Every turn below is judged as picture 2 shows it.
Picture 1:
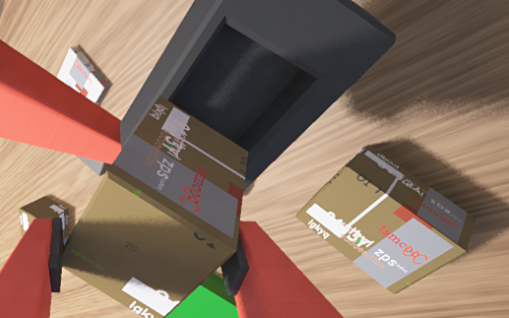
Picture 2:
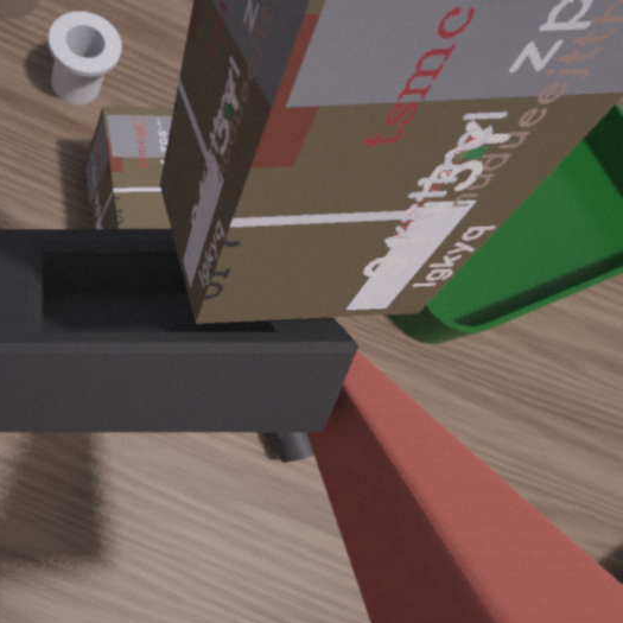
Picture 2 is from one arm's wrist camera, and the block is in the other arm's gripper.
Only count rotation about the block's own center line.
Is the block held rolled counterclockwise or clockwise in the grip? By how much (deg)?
Clockwise, 25.4°
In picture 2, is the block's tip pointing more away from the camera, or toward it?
Away
